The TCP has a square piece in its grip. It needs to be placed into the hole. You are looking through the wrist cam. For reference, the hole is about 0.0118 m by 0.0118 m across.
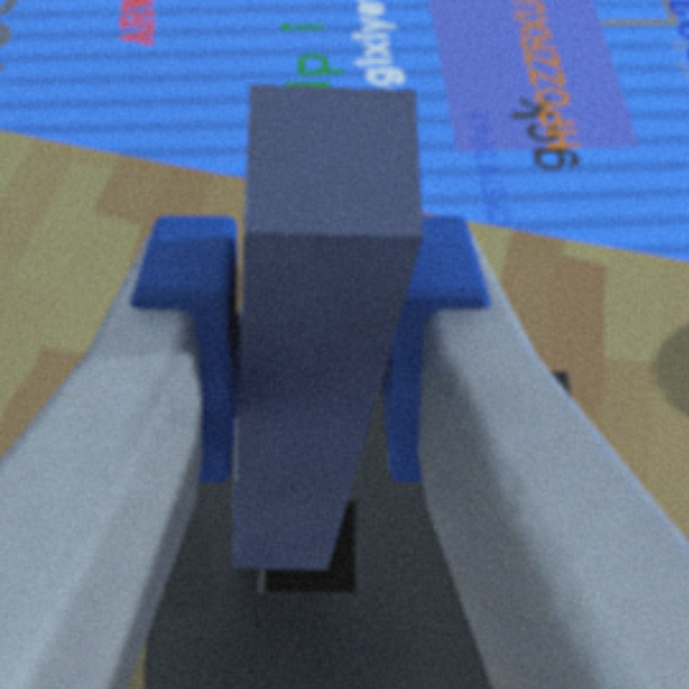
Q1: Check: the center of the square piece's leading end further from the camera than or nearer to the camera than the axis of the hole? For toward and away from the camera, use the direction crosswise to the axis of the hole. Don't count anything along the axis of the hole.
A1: further

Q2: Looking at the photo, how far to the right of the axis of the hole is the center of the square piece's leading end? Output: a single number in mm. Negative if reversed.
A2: -3.9

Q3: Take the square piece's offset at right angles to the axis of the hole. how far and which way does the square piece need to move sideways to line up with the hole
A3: 3.9 mm right

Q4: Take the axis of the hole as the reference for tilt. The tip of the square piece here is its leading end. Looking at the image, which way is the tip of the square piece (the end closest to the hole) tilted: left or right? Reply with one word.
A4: left

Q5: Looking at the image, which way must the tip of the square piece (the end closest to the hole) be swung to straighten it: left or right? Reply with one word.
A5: right
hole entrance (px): [310, 547]
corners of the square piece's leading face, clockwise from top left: [234, 479], [326, 481], [326, 569], [232, 567]
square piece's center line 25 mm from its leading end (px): [289, 460]
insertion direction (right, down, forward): [-0.02, 0.55, 0.83]
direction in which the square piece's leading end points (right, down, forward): [-0.06, 0.55, 0.83]
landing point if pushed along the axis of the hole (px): [279, 537]
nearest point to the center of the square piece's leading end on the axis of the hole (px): [311, 533]
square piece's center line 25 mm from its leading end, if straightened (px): [280, 460]
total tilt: 2°
